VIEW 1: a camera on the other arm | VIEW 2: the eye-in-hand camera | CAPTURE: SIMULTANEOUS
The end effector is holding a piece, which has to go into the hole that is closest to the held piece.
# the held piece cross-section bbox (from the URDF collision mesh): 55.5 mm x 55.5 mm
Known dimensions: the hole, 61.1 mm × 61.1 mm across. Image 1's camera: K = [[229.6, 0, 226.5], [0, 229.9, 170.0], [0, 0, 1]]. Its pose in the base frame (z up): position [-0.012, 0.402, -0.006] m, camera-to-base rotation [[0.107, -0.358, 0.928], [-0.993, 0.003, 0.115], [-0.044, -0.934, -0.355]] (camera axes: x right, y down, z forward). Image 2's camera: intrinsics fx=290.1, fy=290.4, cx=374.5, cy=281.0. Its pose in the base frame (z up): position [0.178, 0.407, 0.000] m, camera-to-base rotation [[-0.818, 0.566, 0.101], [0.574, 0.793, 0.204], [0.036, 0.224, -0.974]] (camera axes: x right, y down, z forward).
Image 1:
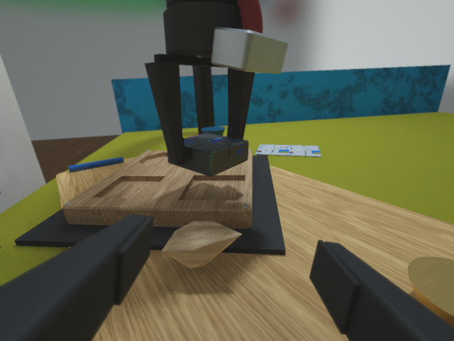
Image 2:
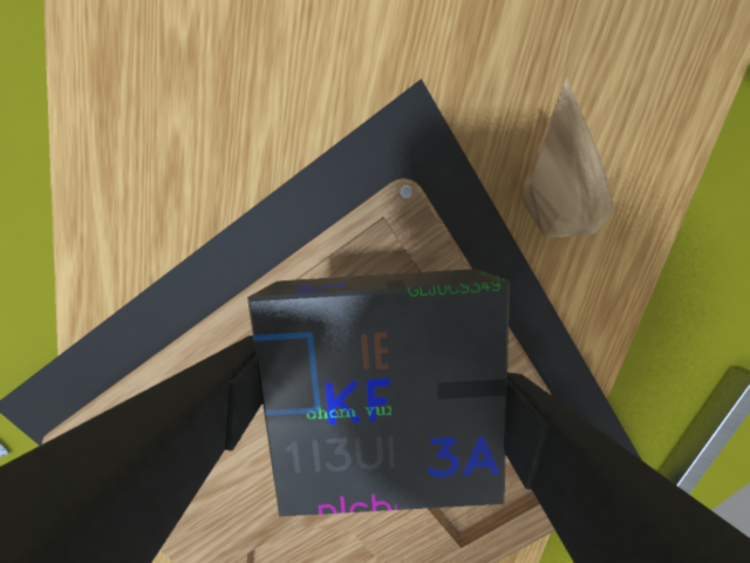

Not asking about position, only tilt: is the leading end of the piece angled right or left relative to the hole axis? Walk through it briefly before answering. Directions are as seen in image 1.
Leading end at (208, 162)
20 mm back along its center line: (208, 142)
If it were straight, that would be at (207, 142)
The difference has a component of 1.1 px right
At about 1.05 px/mm, that's 1.1 / 1.05 = 1.0 mm
Its rear end leans asin(1.0 / 20) = 3° that way, so its leading end points left
Final answer: Left
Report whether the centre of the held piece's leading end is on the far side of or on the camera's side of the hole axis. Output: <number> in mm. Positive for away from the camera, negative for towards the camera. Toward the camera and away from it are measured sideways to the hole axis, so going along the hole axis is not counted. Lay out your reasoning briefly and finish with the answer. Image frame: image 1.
Image 1: leading end at (208, 162), hole at (215, 186)
Image 2: leading end at (382, 366), hole at (363, 328)
Let g be the gap along the axis, d the offset away from image 1's camera, and s the offset to the right in image 1
s ≈ -4.6 mm
In image 1 it looks 24.1 mm out along the axis: 0.91 g + 0.42 d = 24.1
In image 2 it looks 5.7 mm across the axis (right is positive): -0.68 d - 0.73 s = 5.7
Solving: g = 28.1 mm, d = -3.4 mm
Final answer: -3.4
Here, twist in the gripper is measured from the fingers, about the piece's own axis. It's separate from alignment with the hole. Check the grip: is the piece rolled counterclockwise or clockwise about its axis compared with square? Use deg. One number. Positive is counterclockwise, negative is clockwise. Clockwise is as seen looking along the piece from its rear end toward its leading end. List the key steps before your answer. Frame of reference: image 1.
Across its leading end, its midline runs from (189, 156) to (230, 168)
Square in the fingers, that would run from (194, 155) to (226, 169)
So it's rolled about 12° counterclockwise
Final answer: +12
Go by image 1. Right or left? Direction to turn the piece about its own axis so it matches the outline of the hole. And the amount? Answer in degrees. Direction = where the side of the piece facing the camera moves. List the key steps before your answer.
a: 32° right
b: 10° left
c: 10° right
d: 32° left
Across its leading end, its midline runs from (189, 156) to (230, 168)
Matched to the hole, that would run from (182, 160) to (236, 163)
So it's rolled about 32° left
Final answer: a
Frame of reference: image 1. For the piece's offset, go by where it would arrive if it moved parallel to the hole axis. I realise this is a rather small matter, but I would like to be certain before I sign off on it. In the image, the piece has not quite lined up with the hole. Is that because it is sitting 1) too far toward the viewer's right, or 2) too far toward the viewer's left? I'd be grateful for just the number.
2
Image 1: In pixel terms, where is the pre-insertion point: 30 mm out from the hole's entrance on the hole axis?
(213, 158)
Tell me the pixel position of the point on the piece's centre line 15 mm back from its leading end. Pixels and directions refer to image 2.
(384, 395)
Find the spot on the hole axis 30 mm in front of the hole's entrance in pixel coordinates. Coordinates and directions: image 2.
(363, 368)
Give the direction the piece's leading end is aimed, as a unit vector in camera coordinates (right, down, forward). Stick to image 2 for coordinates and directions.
[0.00, -0.18, 0.98]
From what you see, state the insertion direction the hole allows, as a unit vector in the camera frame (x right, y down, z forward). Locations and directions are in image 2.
[-0.04, -0.22, 0.97]
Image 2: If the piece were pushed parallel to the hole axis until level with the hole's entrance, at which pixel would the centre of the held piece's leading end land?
(378, 329)
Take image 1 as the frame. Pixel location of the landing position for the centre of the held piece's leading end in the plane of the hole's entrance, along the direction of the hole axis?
(210, 188)
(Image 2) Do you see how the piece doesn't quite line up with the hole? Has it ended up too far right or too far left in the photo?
It's ended up too far right.
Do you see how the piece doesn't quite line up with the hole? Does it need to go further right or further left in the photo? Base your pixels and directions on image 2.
It needs to go further left.
